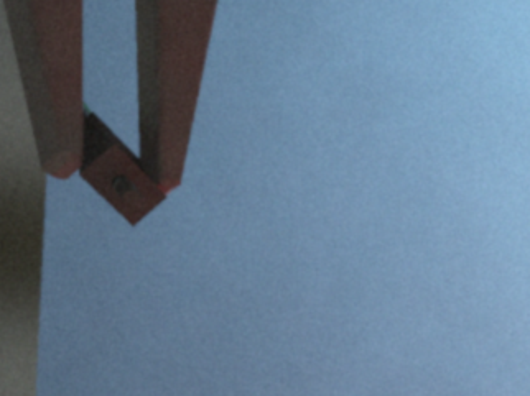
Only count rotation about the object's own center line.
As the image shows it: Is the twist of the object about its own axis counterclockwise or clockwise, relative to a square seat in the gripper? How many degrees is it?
Clockwise, 28°
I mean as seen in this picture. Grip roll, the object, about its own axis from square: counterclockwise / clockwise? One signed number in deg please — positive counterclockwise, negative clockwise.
-28
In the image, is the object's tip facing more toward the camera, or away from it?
Toward
